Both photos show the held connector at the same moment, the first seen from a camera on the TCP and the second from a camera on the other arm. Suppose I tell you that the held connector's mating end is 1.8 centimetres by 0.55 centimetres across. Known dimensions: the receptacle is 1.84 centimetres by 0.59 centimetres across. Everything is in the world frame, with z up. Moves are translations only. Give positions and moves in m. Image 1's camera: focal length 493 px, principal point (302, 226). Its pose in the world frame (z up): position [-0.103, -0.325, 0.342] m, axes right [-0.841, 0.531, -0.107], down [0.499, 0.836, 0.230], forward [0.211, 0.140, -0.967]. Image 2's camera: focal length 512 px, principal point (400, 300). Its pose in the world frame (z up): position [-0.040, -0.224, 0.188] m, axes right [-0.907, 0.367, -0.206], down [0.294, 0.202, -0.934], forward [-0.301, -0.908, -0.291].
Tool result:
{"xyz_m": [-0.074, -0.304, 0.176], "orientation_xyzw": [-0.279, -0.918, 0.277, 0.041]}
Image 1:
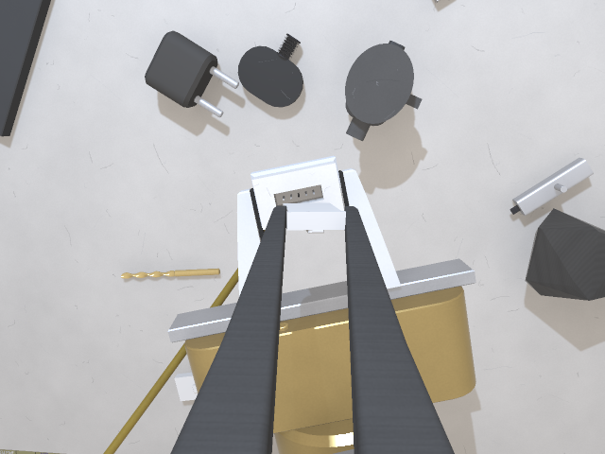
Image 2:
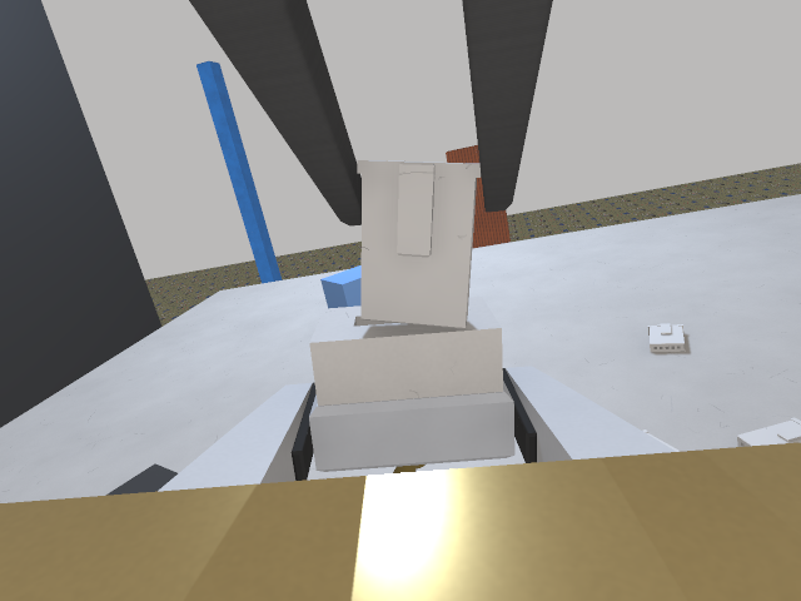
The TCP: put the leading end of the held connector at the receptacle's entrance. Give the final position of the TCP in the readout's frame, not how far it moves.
[-0.074, -0.310, 0.175]

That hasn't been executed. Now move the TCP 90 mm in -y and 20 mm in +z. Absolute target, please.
[-0.074, -0.394, 0.196]
